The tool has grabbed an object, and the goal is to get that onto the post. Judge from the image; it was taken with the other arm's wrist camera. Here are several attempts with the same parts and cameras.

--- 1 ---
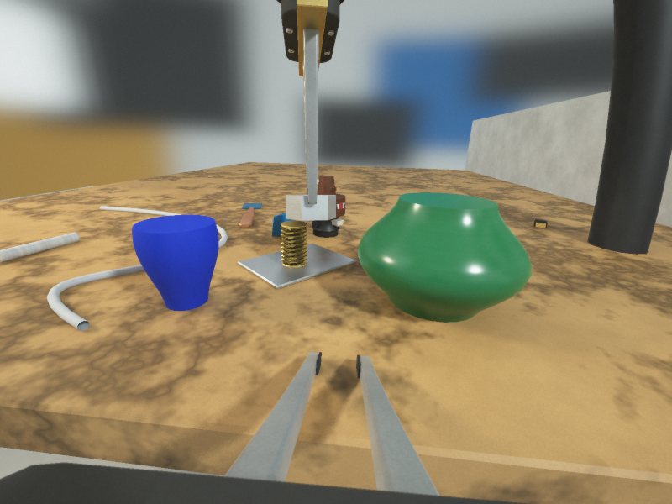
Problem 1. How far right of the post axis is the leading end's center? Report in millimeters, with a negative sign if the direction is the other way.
15.5

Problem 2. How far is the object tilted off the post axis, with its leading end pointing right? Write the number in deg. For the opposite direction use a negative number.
1

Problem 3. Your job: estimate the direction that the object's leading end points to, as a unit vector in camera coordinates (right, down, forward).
[0.00, 0.98, 0.20]

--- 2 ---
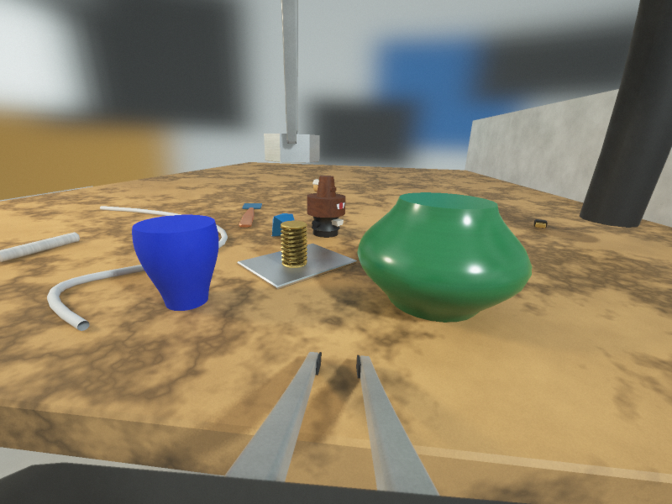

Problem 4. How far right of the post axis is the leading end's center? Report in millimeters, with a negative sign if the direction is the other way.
0.0

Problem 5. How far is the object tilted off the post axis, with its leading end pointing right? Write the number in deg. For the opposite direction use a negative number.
0

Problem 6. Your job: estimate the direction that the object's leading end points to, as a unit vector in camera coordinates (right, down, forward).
[-0.03, 0.94, 0.34]
